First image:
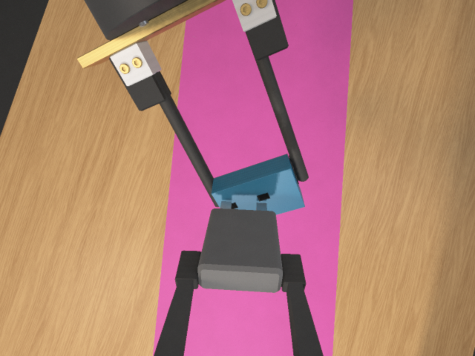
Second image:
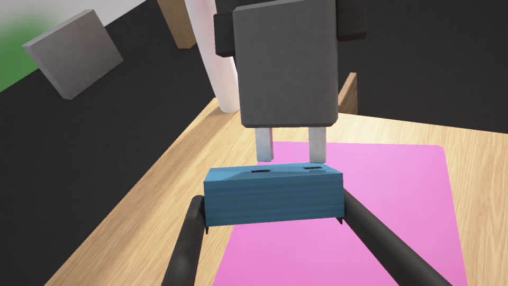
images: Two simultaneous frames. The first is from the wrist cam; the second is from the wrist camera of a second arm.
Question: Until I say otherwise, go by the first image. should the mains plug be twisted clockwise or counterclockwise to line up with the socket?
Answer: counterclockwise

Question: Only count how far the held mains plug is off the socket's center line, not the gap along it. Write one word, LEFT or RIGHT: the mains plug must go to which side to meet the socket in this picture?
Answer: RIGHT

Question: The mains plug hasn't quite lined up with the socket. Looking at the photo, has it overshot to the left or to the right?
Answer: It has overshot to the left.

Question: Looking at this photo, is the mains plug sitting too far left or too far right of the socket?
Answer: It's sitting too far left.

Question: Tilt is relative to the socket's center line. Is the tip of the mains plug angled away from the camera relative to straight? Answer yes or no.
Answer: yes
